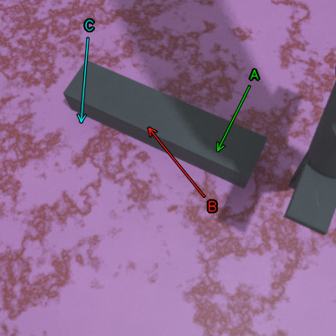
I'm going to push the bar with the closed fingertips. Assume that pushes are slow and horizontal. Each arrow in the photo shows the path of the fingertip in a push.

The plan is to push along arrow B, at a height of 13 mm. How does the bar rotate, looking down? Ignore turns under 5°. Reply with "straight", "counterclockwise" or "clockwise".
straight
